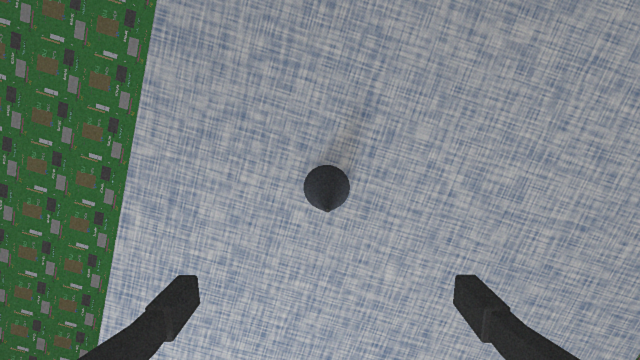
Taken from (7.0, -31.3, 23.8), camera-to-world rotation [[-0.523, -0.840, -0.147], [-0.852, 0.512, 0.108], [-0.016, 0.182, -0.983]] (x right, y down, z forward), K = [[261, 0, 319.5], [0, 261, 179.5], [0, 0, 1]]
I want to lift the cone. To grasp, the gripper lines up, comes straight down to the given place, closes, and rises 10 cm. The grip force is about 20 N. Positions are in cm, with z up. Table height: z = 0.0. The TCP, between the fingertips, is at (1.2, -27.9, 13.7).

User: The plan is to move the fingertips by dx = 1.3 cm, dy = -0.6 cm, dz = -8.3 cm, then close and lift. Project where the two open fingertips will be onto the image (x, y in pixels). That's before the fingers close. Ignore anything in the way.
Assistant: (248, 204) and (397, 203)

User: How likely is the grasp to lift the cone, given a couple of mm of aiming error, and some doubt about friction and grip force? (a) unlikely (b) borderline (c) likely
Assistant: c
